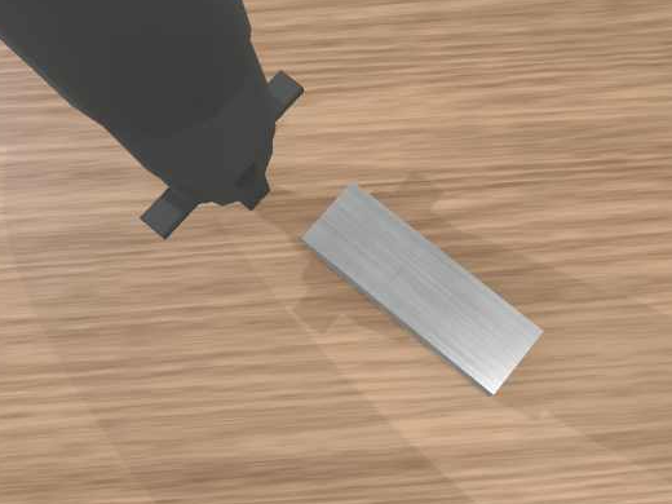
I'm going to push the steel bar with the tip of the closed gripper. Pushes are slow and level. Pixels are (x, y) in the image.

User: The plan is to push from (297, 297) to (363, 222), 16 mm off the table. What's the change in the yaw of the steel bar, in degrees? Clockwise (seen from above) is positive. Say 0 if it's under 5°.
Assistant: 26
